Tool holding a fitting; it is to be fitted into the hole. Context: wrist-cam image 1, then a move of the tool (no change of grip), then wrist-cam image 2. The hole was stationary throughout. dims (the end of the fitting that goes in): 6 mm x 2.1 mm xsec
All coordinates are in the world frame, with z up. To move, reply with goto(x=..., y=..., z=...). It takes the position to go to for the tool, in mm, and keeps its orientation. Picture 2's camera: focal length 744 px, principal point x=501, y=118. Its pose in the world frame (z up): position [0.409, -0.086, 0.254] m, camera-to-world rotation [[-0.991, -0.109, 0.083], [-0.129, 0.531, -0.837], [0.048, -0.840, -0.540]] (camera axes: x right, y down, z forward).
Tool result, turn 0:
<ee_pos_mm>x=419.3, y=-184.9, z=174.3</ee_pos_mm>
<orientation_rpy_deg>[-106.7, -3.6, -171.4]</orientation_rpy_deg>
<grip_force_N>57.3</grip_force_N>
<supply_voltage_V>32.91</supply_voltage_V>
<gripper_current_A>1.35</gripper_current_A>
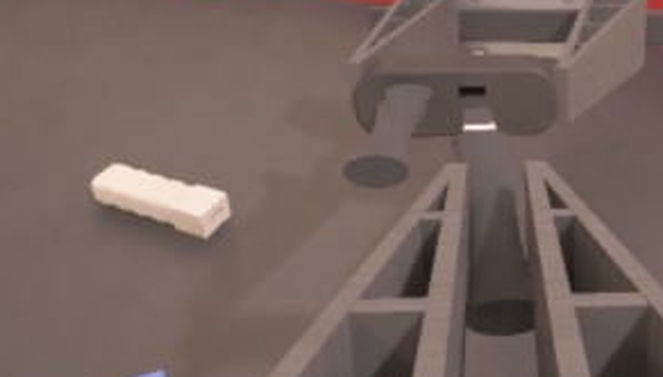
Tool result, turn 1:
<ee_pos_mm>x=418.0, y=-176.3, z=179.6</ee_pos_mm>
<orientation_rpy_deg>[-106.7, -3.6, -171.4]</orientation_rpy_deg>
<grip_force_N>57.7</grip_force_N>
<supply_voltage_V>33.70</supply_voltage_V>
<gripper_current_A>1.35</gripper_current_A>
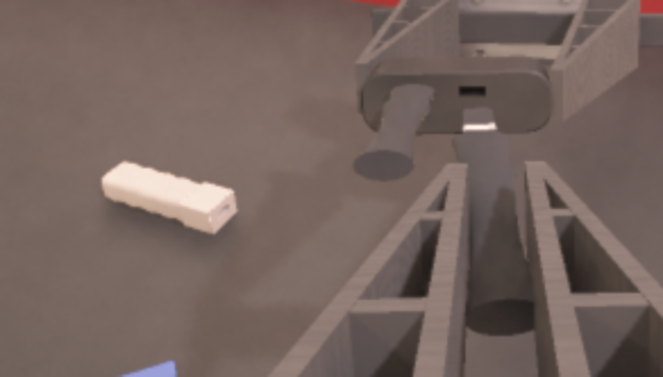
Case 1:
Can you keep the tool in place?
goto(x=418.0, y=-176.3, z=179.6)

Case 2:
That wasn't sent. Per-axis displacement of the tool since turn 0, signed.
x=-1.3, y=8.6, z=5.3
